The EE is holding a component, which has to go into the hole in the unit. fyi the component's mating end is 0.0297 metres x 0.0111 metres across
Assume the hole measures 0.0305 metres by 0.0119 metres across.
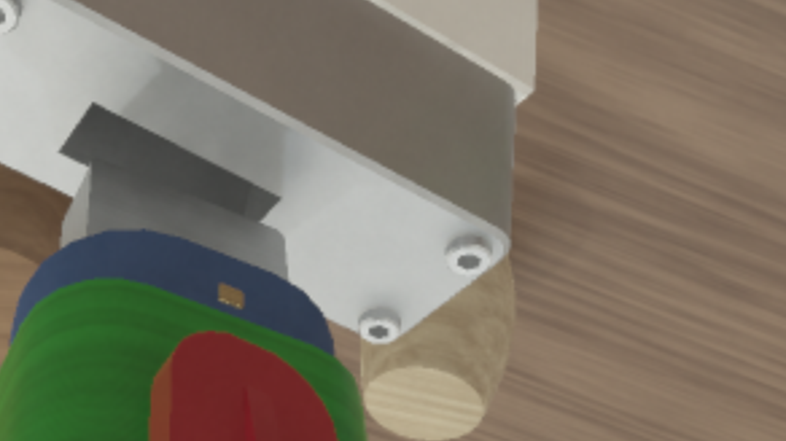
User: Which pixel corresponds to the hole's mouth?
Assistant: (170, 175)
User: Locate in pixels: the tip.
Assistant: (174, 223)
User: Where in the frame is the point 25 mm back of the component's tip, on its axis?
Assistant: (174, 332)
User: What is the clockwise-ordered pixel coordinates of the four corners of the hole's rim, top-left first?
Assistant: (92, 101), (282, 198), (240, 241), (57, 152)
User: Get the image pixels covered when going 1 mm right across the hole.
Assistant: 7.0
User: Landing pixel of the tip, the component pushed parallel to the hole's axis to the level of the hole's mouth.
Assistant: (179, 197)
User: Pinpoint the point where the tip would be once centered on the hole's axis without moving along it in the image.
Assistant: (165, 201)
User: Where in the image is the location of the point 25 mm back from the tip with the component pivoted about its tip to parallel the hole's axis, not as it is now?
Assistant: (145, 365)
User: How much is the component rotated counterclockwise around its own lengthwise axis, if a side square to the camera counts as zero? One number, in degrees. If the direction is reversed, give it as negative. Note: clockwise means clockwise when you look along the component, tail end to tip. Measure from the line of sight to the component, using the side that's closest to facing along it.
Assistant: -25
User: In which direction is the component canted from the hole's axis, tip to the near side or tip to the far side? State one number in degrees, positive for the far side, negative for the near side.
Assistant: 16
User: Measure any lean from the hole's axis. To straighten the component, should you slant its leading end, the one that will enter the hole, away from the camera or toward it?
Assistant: toward
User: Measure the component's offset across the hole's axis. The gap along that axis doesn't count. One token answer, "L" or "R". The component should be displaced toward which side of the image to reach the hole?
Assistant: L
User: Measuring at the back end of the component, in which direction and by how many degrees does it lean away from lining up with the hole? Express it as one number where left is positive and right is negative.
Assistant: -6°
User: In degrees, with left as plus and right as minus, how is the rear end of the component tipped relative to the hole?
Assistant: -6°
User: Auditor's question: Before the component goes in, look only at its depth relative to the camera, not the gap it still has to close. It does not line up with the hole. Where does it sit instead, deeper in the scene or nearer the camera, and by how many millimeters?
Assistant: Deeper in the scene, 4.1 mm
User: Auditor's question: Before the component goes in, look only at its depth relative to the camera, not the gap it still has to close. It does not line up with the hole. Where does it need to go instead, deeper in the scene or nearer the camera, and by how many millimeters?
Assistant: Nearer the camera, 4.1 mm
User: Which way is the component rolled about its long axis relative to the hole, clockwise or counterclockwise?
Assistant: Counterclockwise
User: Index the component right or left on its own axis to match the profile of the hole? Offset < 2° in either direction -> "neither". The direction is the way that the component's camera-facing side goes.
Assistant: Right
